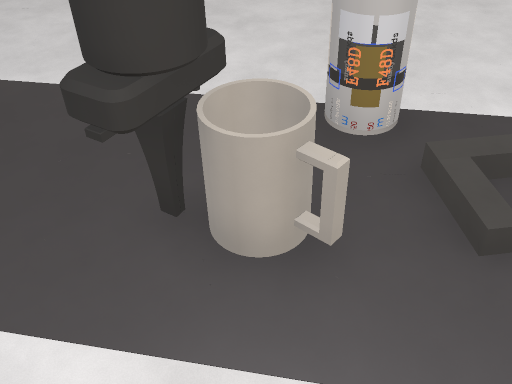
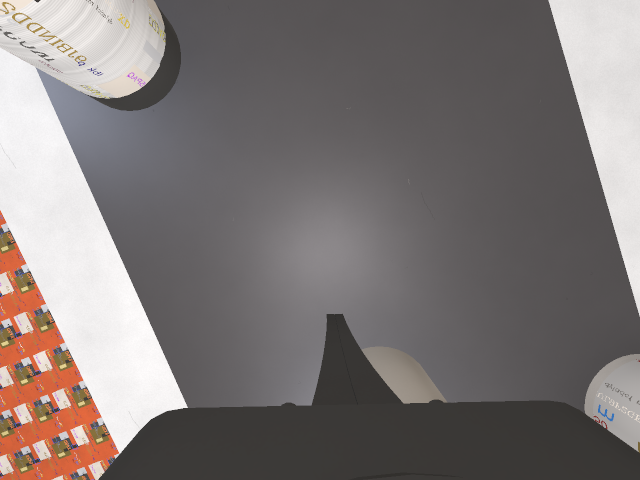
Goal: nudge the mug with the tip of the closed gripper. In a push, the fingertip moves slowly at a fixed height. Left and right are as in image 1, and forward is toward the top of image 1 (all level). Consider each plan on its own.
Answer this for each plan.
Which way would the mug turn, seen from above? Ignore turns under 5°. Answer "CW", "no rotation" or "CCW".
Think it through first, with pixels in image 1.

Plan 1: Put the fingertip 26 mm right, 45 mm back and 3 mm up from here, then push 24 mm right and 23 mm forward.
Center of mass: (265, 179)
Path: (205, 254) to (243, 228)
Looking along the push, its line passes 1 mm left of the center of mass.
That leaves almost no lever to turn it.
Answer: no rotation

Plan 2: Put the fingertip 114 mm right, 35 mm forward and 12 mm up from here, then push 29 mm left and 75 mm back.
Center of mass: (265, 179)
Path: (332, 165) to (298, 236)
Looking along the push, its line passes 30 mm left of the center of mass.
Pushing on the left turns it clockwise.
Answer: CW

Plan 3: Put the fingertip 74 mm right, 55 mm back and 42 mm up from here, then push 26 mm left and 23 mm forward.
Center of mass: (265, 179)
Path: (282, 216) to (237, 192)
Looking along the push, its line passes 30 mm left of the center of mass.
Pushing on the left turns it clockwise.
Answer: CW

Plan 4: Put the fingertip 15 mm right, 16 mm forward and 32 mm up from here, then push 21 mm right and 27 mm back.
Center of mass: (265, 179)
Path: (192, 159) to (221, 182)
Looking along the push, its line passes 24 mm right of the center of mass.
Pushing on the right turns it counterclockwise.
Answer: CCW

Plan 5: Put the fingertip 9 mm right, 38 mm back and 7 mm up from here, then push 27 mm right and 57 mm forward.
Center of mass: (265, 179)
Path: (178, 241) to (225, 185)
Looking along the push, its line passes 38 mm left of the center of mass.
Pushing on the left turns it clockwise.
Answer: CW

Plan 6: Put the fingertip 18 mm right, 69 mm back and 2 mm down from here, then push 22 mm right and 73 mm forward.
Center of mass: (265, 179)
Path: (188, 289) to (230, 208)
Looking along the push, its line passes 28 mm left of the center of mass.
Pushing on the left turns it clockwise.
Answer: CW
